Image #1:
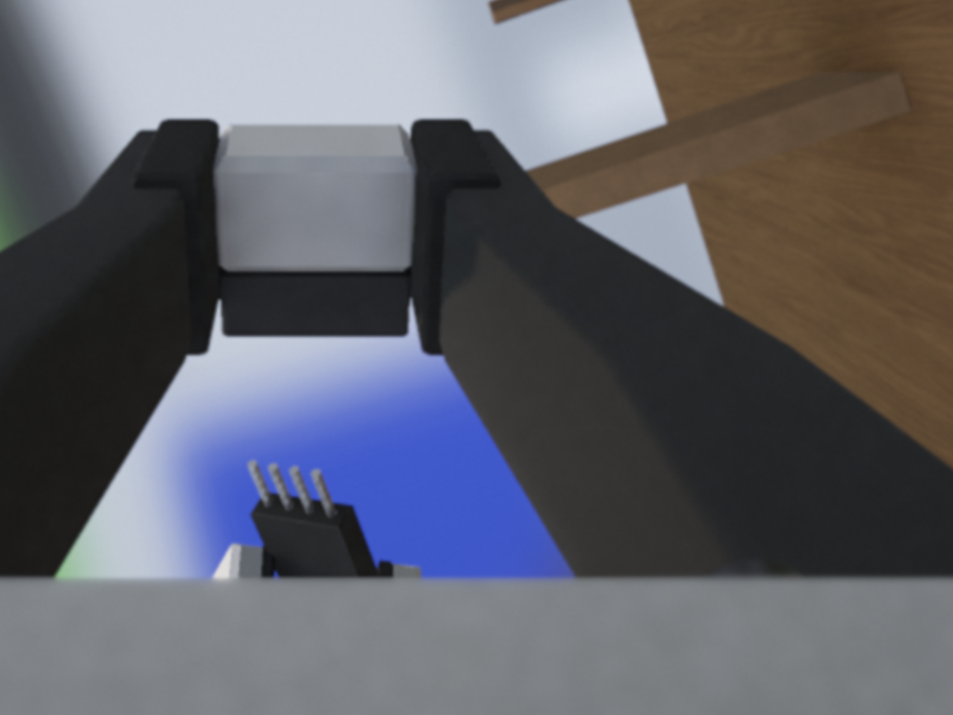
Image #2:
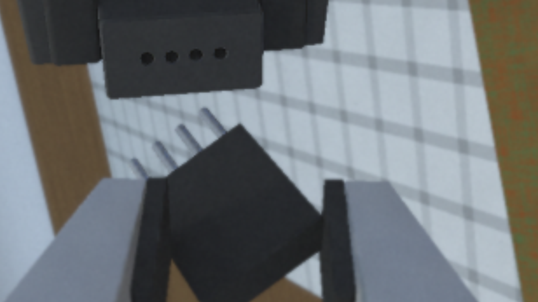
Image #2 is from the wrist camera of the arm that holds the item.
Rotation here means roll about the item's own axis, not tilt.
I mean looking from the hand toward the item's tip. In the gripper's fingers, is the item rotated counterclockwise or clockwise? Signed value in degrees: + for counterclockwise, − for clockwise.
26
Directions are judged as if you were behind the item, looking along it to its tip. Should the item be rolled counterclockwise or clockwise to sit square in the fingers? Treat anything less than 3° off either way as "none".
clockwise
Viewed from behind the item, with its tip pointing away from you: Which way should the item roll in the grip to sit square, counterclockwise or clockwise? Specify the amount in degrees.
26° clockwise
